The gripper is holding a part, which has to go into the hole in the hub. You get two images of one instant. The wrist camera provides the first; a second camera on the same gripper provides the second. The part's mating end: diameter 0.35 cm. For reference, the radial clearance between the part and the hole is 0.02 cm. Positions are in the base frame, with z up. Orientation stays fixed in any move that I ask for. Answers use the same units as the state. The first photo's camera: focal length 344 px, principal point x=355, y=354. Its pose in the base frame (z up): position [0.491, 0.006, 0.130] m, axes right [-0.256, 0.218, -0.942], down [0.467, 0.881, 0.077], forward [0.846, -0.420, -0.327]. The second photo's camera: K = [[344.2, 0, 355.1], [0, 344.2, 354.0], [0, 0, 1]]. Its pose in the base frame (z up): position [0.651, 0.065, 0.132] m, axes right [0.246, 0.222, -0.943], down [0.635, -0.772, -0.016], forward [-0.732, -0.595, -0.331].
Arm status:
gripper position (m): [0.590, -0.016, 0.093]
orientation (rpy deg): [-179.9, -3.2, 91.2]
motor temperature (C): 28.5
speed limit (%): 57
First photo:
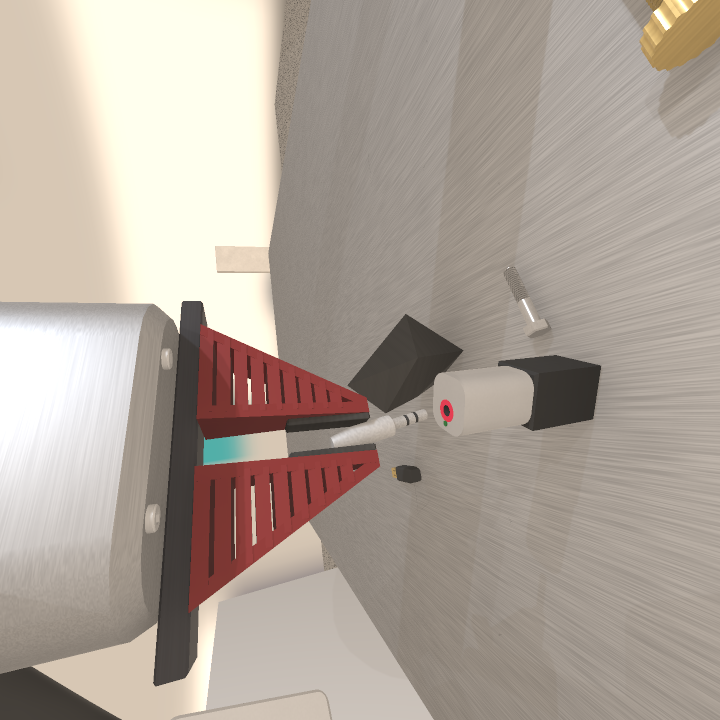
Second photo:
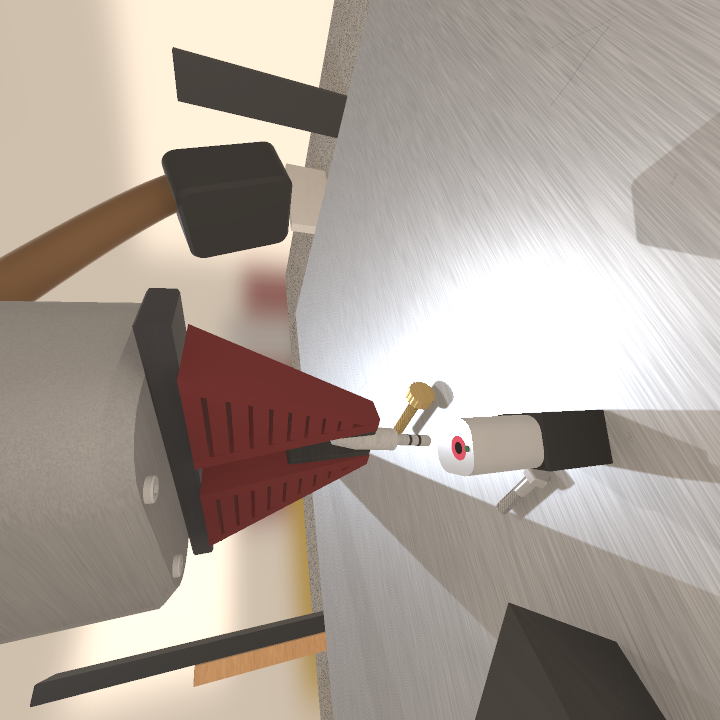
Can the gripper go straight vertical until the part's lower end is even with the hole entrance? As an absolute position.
[0.590, -0.016, 0.083]
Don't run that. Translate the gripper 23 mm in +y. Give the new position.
[0.590, 0.007, 0.093]
